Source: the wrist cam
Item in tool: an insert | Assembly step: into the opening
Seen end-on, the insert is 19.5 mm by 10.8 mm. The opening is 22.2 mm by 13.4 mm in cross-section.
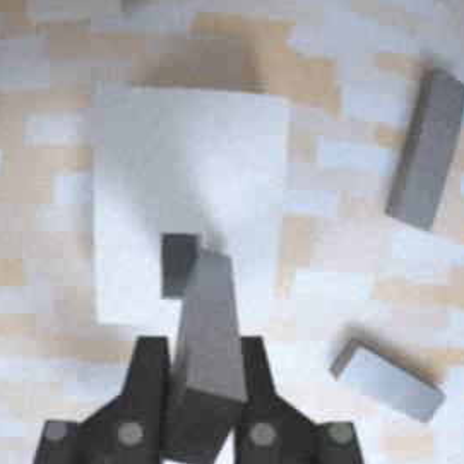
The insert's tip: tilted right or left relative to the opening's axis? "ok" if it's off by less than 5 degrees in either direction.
right
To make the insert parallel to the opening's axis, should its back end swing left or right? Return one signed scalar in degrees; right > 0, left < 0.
8.5
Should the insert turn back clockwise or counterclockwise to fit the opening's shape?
counterclockwise
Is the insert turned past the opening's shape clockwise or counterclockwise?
clockwise
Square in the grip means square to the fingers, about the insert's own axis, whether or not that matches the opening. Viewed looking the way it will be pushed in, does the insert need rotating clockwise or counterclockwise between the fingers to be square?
counterclockwise
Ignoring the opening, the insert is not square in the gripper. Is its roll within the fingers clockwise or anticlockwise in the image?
Clockwise
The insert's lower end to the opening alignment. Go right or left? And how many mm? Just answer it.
left, 6.6 mm
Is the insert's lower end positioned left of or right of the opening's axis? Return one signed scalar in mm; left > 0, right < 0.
-6.6
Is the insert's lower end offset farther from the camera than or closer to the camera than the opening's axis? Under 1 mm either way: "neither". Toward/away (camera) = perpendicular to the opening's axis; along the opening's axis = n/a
farther
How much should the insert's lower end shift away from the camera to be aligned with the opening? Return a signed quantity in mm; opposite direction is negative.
-5.7
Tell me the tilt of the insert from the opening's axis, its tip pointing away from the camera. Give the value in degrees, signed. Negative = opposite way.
-5.3
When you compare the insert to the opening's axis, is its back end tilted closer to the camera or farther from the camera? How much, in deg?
farther, 5.3 degrees
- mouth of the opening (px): [182, 266]
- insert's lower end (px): [206, 278]
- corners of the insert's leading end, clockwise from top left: [199, 246], [231, 256], [212, 307], [182, 298]
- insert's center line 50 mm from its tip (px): [202, 366]
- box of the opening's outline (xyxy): [161, 233, 203, 298]
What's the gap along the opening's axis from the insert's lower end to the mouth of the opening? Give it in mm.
Can't tell exactly from nearly end-on: about 0 to 5 mm. A side view would help.
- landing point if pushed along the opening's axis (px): [205, 276]
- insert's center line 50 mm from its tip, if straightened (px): [229, 341]
